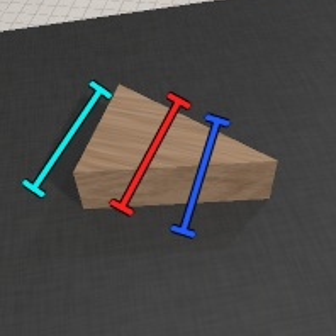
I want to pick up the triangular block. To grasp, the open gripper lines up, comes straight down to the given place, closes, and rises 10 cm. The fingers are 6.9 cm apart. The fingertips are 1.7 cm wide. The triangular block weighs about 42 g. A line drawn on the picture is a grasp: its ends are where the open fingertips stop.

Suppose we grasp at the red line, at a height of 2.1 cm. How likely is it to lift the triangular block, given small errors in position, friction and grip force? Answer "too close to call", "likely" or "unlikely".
likely
